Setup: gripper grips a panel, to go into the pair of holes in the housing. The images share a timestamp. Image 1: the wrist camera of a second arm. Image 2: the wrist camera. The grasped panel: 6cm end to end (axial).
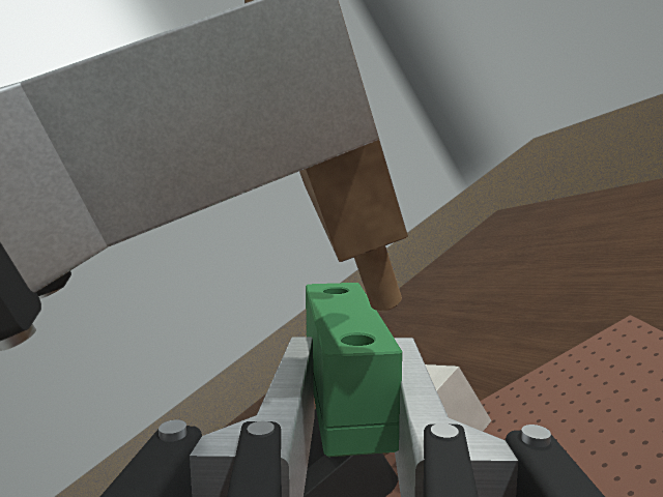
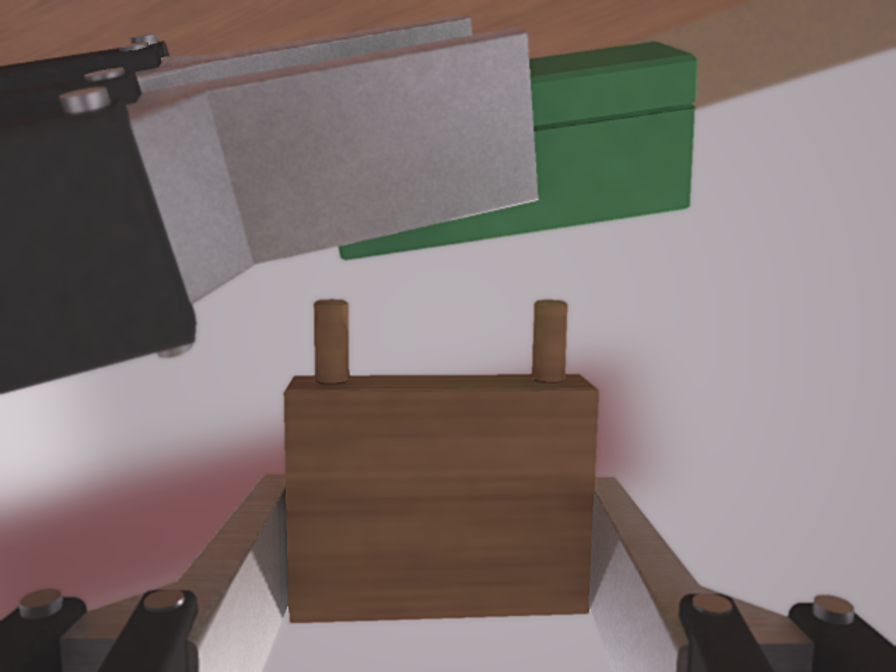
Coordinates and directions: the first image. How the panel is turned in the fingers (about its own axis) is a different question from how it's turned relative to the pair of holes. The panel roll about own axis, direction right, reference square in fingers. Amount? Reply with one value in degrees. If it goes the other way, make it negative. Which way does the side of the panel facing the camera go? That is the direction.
-4
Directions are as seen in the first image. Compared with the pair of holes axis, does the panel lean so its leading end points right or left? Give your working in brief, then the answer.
Leading end at [365, 266]
20 mm back along its center line: [339, 187]
If it were straight, that would be at [366, 180]
The difference has a component of 27.0 px left
At about 4.48 px/mm, that's 27.0 / 4.48 = 6.0 mm
Its tail end leans asin(6.0 / 20) = 17° that way, so its leading end points right
=> right
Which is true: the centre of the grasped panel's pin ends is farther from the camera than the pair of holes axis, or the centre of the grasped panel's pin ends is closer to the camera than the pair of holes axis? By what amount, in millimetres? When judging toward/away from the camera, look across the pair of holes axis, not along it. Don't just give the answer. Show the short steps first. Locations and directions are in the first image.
The first image: leading end at [365, 266], pair of holes at [345, 311]
The second image: leading end at [442, 300], pair of holes at [508, 218]
Let g be the gap along the axis, d the offset away from the first image's camera, and s the offset to the right in the first image
s ≈ 5.0 mm
In the first image it looks 10.5 mm out along the axis: 0.95 g + 0.31 d - 0.01 s = 10.5
In the second image it looks -13.3 mm across the axis (right is positive): 0.95 d - 0.31 s = -13.3
Solving: g = 15.1 mm, d = -12.4 mm
=> 12.4 mm closer
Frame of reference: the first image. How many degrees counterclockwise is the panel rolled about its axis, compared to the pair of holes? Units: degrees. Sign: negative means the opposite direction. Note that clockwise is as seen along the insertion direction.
1
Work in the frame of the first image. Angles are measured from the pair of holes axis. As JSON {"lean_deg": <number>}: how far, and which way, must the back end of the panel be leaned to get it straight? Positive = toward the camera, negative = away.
{"lean_deg": -12}
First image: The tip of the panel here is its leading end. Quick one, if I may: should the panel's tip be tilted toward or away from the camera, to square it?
Toward
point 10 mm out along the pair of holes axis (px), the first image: [345, 274]
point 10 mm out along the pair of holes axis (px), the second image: [512, 271]
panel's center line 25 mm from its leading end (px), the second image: [440, 431]
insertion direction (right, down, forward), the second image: [-0.11, -0.86, -0.49]
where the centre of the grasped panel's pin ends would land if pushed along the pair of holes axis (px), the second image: [432, 223]
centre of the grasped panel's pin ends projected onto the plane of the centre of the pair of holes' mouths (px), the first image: [365, 327]
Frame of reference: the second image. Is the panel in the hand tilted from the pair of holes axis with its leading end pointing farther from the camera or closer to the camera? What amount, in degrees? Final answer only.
20 degrees farther
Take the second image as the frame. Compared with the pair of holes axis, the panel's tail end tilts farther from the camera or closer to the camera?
closer
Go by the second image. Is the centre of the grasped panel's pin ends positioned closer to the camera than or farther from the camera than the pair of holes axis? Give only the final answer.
farther
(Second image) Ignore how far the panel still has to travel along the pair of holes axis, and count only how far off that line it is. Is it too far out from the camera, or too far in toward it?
Too far out from the camera, 1.7 mm.
